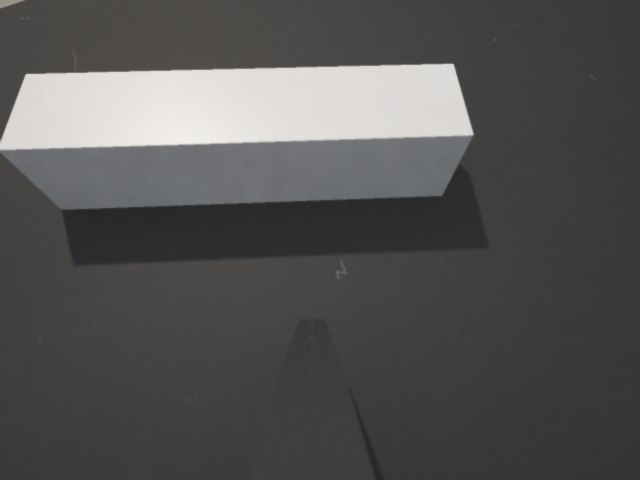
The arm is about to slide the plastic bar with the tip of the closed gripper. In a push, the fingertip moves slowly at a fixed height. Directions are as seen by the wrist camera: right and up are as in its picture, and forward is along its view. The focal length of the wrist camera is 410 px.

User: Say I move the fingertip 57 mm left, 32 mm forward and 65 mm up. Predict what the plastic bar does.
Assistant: It slides, and turns clockwise by about 20° (seen from above).

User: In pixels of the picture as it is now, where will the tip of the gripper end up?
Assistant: [143, 117]

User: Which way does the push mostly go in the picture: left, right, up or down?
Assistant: up

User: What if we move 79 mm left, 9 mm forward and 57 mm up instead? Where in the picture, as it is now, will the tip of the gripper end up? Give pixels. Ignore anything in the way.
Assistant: [30, 122]

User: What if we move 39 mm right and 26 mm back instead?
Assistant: [509, 362]

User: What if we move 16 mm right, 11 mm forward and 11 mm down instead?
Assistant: [367, 362]
